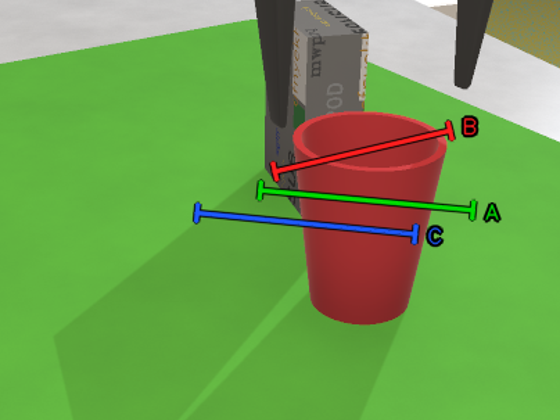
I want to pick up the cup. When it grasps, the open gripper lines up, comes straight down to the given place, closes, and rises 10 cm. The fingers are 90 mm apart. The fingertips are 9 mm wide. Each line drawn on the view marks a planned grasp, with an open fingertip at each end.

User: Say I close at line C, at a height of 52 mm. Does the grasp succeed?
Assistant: No.
